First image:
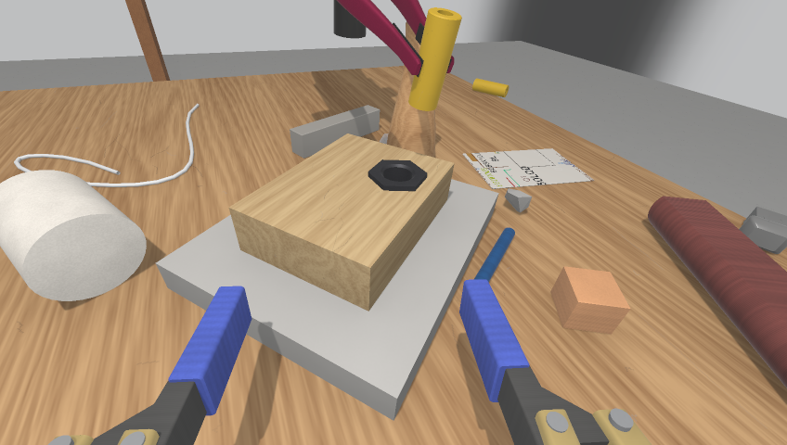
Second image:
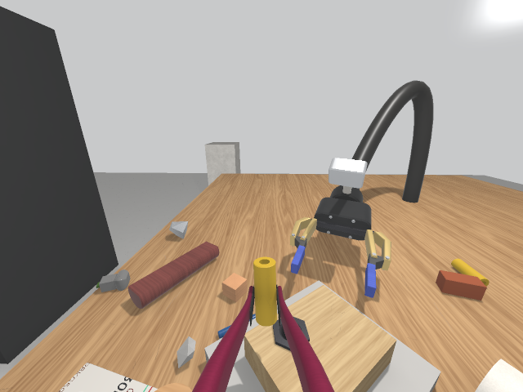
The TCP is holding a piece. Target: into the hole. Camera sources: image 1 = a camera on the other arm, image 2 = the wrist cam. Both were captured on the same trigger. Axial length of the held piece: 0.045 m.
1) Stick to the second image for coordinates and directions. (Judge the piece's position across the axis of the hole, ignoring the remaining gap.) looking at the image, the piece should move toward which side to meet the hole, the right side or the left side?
the right side
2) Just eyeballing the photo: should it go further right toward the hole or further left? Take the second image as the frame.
It should go further right.
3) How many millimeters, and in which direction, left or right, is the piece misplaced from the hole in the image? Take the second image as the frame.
19.6 mm, left
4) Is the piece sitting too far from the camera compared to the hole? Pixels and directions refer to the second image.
No
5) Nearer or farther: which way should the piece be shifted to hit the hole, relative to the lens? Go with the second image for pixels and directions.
Farther
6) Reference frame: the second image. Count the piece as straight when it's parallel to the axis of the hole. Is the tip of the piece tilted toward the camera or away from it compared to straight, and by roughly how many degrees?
Toward the camera, 9.5°
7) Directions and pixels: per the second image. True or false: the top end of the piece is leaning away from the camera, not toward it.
True
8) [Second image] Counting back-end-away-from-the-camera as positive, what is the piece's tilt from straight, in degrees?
9.5 degrees
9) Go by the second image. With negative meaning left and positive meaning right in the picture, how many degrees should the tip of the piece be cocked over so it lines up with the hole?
-2.7°
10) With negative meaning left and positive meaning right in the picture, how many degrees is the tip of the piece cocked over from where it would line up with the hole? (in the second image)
2.7°
